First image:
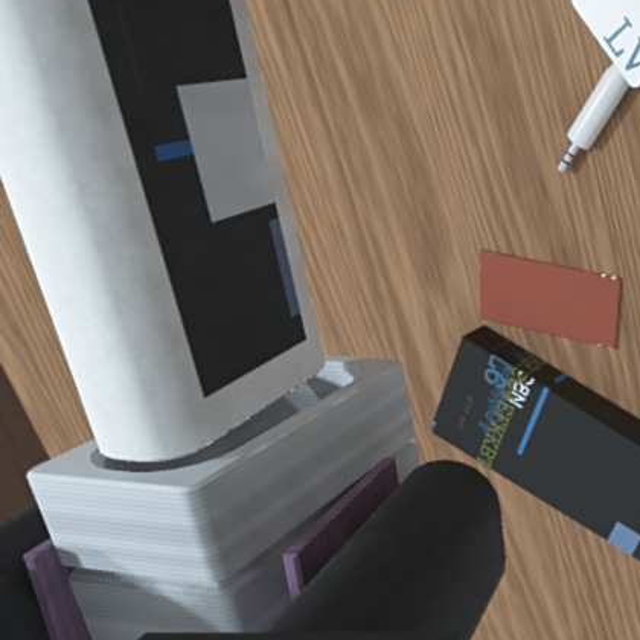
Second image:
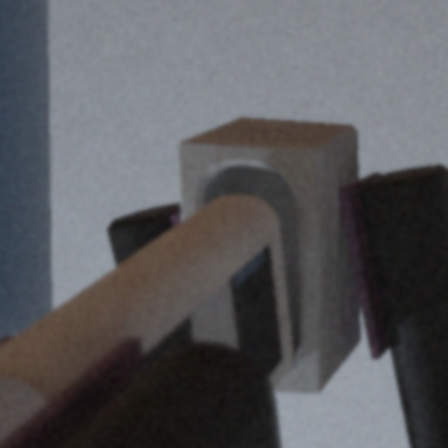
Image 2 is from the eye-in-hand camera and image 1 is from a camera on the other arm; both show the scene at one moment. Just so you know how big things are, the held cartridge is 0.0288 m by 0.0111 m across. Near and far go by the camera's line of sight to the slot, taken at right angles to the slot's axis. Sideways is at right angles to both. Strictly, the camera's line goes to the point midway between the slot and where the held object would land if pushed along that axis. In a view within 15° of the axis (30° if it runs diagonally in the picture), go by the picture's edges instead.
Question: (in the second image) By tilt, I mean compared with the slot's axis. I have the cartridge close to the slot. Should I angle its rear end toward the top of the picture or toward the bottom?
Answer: Top
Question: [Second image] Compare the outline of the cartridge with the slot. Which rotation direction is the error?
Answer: Counterclockwise
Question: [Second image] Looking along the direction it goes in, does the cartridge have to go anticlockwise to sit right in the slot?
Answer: No
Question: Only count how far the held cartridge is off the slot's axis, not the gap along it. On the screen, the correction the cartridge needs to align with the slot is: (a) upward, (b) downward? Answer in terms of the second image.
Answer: (a) upward
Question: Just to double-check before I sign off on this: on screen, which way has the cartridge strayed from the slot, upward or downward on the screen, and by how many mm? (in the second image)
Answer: Downward, 2.3 mm
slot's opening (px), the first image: [240, 407]
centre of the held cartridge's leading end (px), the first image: [225, 404]
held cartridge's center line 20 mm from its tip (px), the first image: [176, 229]
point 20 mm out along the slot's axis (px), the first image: [193, 237]
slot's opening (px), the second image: [250, 272]
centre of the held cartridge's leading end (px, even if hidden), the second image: [250, 290]
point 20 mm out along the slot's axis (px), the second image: [194, 315]
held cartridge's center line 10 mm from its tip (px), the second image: [225, 313]
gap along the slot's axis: 1.4 mm
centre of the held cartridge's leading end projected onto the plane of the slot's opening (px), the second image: [253, 287]
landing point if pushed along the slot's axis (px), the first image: [228, 415]
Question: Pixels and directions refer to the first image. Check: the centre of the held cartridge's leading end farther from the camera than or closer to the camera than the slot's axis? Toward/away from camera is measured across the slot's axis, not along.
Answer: closer
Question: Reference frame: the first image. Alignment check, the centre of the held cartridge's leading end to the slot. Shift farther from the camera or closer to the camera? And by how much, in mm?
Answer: 1.8 mm farther
